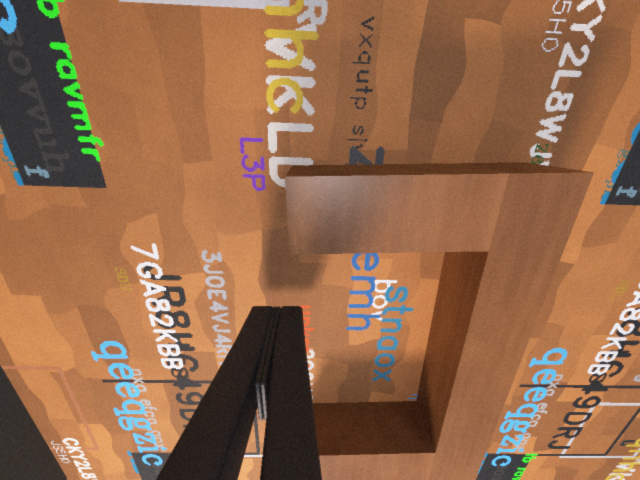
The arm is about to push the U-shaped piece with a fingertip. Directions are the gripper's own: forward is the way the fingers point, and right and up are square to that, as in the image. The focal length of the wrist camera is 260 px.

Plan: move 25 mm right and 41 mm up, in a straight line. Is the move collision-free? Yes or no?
No

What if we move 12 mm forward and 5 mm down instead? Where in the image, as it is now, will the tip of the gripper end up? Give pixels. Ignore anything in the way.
[281, 313]

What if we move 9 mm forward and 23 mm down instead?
[282, 344]

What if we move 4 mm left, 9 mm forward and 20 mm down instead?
[274, 339]

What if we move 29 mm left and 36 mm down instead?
[222, 378]
